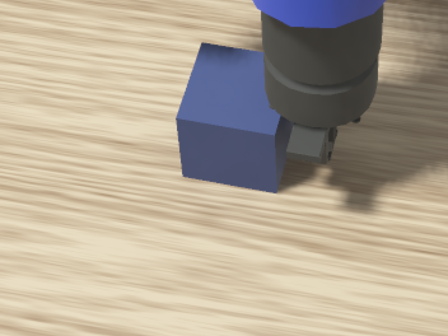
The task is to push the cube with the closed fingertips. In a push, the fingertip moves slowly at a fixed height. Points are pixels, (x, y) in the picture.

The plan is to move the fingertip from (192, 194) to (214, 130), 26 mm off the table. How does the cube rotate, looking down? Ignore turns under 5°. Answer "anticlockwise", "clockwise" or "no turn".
clockwise
